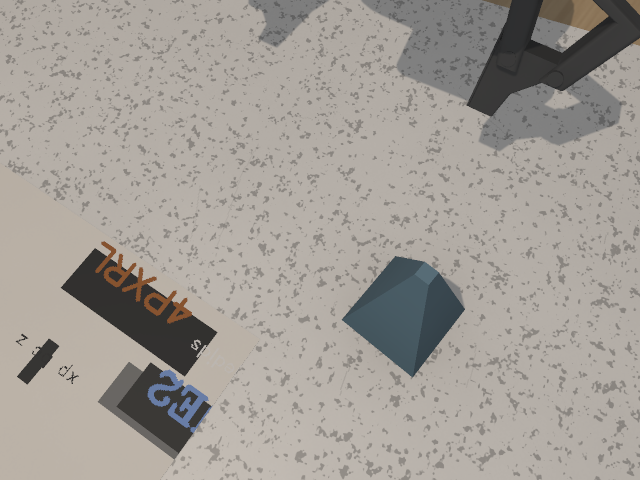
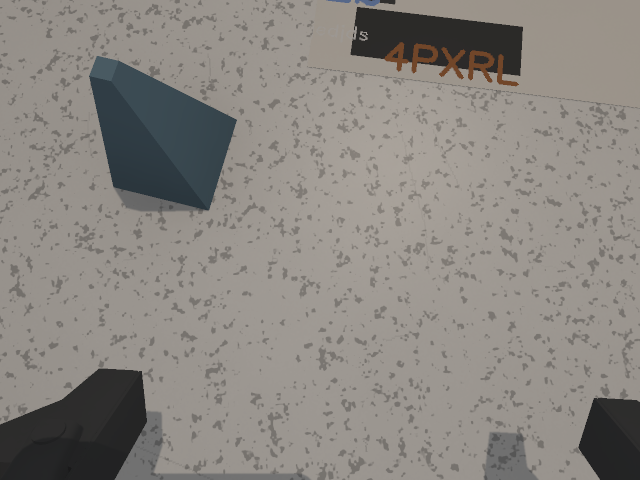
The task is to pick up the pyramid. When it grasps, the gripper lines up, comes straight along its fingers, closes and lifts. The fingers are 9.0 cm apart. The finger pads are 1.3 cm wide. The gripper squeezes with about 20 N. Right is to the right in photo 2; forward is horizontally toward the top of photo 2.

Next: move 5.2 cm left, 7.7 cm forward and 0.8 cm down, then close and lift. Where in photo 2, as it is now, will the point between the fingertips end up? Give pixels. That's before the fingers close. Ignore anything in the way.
(151, 84)

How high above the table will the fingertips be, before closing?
2.8 cm

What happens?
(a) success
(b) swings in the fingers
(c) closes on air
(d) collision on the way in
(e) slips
a

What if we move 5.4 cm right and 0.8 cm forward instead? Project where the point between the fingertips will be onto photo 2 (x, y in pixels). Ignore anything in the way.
(621, 370)
